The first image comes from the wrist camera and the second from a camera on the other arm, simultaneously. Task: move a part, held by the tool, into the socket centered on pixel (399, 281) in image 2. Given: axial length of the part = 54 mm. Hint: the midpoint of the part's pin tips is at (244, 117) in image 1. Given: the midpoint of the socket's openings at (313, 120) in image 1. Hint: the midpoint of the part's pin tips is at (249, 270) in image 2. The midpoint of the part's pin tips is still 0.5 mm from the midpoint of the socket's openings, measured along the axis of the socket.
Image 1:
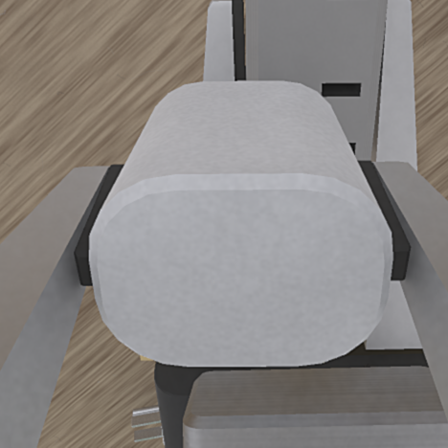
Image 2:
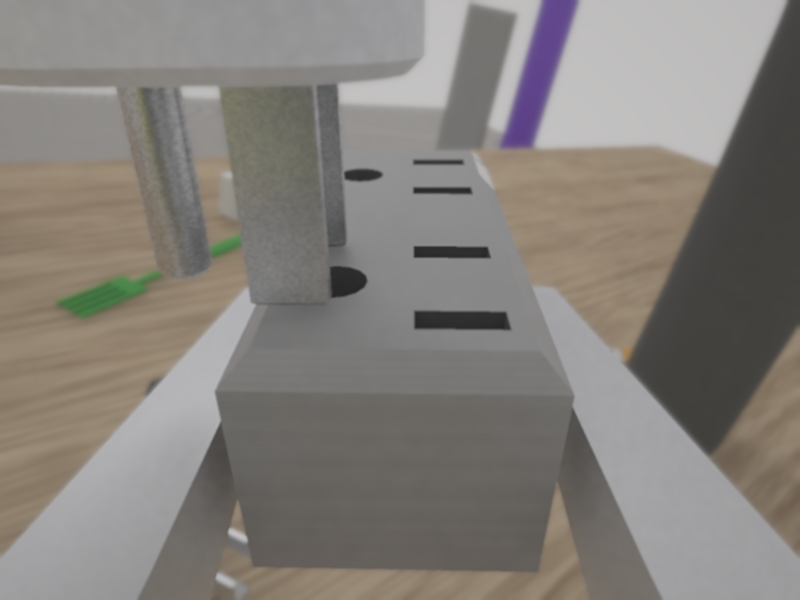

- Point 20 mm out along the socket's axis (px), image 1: (327, 166)
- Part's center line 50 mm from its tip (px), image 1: (241, 265)
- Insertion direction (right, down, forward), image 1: [0.00, -0.45, 0.89]
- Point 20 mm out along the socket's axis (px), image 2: (398, 36)
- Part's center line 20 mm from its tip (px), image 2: (214, 27)
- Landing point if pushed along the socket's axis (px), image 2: (250, 275)
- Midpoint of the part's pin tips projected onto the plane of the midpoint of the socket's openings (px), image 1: (244, 116)

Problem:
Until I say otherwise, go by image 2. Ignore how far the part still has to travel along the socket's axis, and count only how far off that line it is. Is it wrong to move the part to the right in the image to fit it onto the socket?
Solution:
No

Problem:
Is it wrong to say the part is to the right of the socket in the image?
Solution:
Yes

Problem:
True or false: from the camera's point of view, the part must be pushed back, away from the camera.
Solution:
False

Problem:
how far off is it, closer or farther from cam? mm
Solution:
farther, 3.4 mm

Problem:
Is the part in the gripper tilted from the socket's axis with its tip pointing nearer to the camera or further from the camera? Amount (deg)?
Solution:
Nearer, 3.0°

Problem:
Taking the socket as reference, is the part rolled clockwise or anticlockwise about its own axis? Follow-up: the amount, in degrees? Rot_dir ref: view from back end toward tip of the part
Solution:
0.0°

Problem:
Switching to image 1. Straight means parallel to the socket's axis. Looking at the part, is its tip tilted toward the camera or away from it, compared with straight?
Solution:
away
